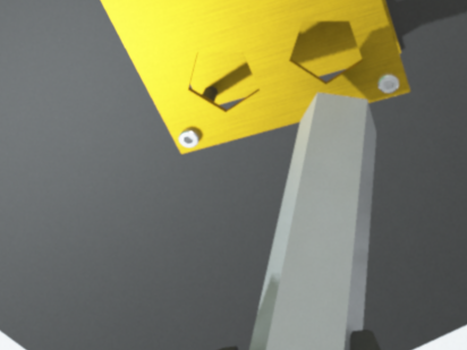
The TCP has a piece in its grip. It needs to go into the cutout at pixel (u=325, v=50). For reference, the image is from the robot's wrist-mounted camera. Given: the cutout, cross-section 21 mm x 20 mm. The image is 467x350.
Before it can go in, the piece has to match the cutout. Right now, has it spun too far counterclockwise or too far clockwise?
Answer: clockwise
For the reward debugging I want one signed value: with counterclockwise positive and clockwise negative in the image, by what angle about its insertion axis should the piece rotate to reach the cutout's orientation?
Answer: 6°
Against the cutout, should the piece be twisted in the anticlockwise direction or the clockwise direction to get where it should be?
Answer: anticlockwise
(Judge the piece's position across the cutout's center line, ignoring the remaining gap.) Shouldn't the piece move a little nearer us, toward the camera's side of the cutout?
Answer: Yes
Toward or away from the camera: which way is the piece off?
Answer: Away from the camera
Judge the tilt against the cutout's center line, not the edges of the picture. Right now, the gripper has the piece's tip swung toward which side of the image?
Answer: Right
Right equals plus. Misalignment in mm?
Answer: 4 mm
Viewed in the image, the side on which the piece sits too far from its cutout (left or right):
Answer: Right
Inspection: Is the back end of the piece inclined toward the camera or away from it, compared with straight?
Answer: The back end is inclined 17° away from the camera.
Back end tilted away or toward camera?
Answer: away
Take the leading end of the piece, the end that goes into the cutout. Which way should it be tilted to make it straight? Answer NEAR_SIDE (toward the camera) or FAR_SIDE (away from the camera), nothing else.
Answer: FAR_SIDE
